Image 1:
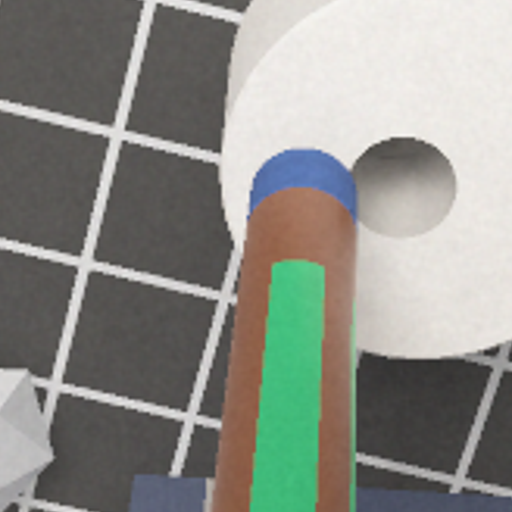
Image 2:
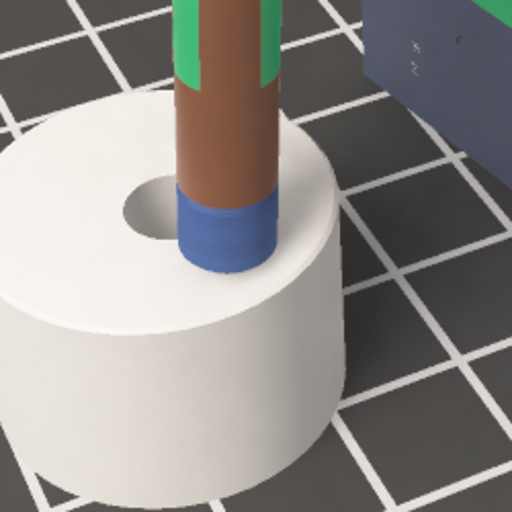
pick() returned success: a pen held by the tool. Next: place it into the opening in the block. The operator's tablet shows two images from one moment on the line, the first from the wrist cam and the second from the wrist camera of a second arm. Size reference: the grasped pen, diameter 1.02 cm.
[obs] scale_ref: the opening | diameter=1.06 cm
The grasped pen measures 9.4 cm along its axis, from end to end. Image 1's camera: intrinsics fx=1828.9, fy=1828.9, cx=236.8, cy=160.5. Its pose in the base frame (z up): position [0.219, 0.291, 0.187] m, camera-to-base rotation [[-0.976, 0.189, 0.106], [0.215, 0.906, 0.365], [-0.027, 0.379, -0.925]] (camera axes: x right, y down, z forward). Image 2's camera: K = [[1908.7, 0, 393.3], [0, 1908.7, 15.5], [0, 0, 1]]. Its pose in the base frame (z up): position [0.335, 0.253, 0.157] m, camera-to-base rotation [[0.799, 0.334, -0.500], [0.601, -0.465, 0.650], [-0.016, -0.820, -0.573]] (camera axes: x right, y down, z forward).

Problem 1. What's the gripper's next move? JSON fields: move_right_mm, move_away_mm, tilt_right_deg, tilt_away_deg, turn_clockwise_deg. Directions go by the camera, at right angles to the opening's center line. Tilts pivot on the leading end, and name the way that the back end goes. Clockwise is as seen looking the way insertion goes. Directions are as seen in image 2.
{"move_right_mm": -5.2, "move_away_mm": 7.8, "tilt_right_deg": -4, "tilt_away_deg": 0, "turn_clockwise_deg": 0}
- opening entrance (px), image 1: (401, 188)
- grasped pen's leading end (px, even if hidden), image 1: (303, 191)
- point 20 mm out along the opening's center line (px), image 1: (414, 280)
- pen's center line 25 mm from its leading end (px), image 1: (295, 324)
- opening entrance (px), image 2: (173, 206)
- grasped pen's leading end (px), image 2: (227, 246)
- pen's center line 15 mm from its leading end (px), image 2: (227, 131)
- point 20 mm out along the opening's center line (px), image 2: (156, 53)
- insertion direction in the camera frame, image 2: [0.02, 0.82, 0.57]
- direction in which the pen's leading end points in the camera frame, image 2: [-0.05, 0.82, 0.57]
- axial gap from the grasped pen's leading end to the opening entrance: 0 mm
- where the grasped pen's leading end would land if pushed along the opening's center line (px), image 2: (228, 249)
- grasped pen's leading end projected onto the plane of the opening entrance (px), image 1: (303, 189)
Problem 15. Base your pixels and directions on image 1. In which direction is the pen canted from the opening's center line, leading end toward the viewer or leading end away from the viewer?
toward
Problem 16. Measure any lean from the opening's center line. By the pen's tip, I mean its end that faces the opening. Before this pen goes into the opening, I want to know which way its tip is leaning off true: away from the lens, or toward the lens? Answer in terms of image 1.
Toward the lens
